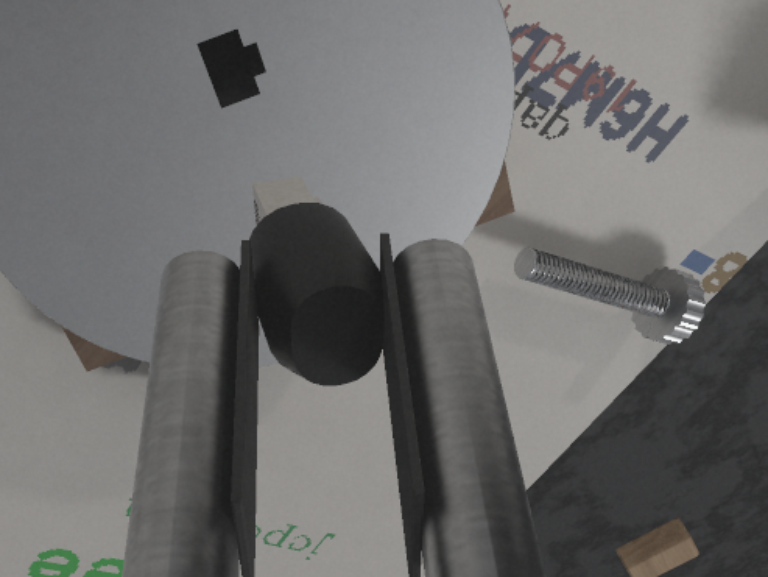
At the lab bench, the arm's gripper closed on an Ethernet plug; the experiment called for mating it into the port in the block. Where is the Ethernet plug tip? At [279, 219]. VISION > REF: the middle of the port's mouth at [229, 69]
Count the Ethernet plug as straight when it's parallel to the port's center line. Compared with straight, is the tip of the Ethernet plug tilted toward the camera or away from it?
The tip is tilted 6.6° away from the camera.
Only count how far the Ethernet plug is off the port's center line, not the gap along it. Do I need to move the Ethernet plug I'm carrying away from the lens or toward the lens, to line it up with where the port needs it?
I need to move it toward the lens.
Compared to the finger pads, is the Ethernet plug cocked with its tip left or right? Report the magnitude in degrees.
11.1 degrees left
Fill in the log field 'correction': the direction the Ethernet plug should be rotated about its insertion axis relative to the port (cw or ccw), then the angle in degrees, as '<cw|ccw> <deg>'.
ccw 14.1
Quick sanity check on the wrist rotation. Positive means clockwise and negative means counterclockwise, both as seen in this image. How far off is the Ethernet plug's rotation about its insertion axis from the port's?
14.1°
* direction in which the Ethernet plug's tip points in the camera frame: [-0.20, -0.45, 0.87]
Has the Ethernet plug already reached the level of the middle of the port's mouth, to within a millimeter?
no
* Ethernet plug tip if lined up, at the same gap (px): [276, 186]
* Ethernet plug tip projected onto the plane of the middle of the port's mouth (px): [232, 97]
